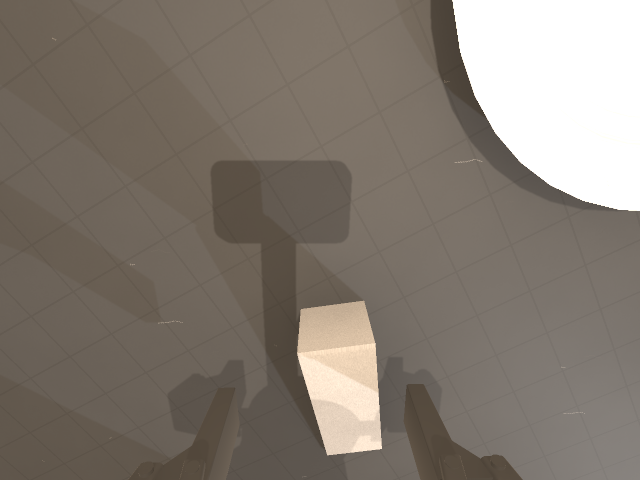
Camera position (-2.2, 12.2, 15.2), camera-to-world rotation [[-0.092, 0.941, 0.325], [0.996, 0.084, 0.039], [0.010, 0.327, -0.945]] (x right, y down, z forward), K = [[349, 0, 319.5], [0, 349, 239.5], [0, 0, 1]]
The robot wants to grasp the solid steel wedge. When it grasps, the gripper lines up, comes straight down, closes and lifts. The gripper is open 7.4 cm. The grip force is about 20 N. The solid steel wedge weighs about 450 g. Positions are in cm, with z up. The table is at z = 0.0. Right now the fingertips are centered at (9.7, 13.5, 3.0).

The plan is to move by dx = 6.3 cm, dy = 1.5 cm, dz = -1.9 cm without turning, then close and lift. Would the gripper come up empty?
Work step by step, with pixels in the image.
Open fingertips: (269, 471) and (403, 468)
Their height above the table: 1.2 cm
Way in: clear.
Between the pads: nothing. They close 0.5 cm short of it.
Answer: Yes

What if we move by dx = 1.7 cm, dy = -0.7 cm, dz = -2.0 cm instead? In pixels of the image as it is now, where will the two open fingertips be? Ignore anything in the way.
(231, 400) and (376, 398)

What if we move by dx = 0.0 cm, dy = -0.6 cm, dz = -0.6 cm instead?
(226, 395) and (388, 392)
